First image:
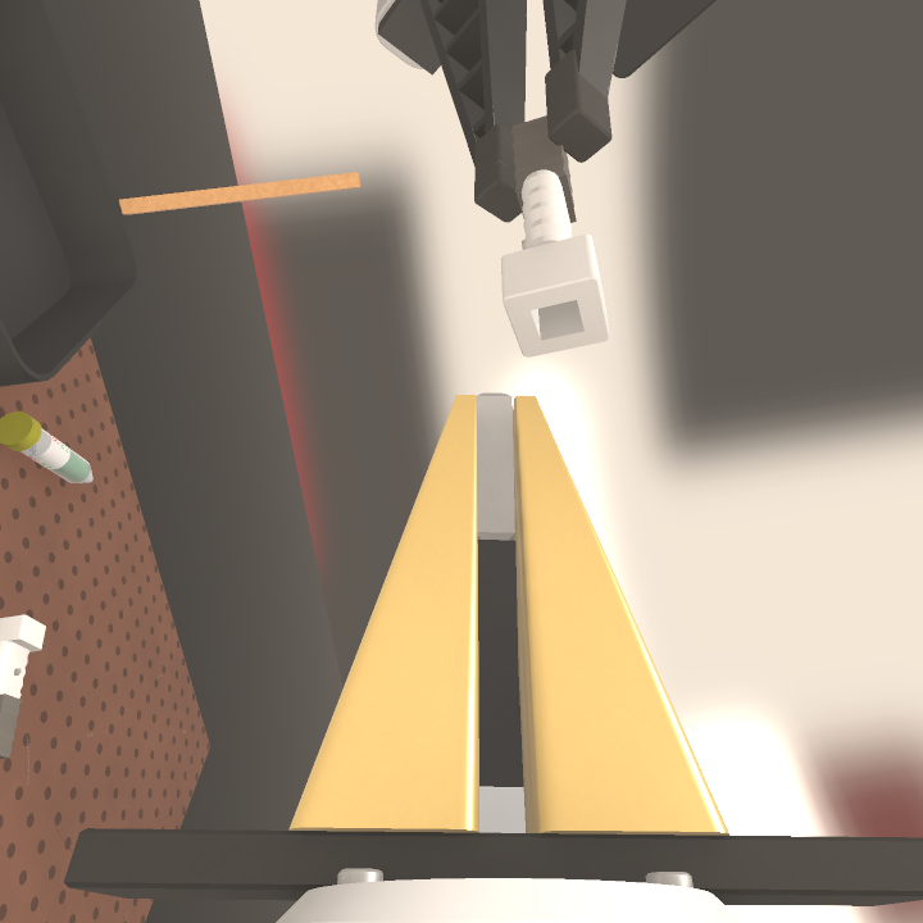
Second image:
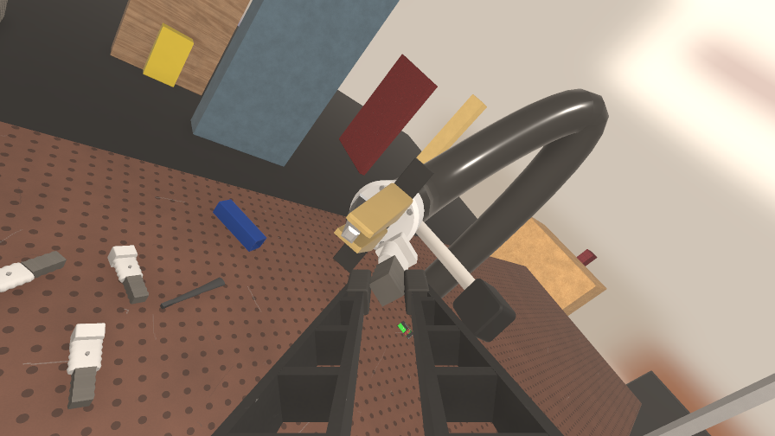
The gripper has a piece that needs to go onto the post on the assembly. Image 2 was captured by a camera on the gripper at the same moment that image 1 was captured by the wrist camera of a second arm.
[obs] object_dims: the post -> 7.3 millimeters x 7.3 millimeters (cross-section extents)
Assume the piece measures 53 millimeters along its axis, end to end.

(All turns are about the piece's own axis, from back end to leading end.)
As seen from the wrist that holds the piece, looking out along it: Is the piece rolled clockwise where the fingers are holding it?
no
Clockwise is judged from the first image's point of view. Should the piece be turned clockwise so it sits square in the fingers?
no
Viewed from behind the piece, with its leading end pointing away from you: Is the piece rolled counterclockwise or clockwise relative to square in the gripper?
counterclockwise
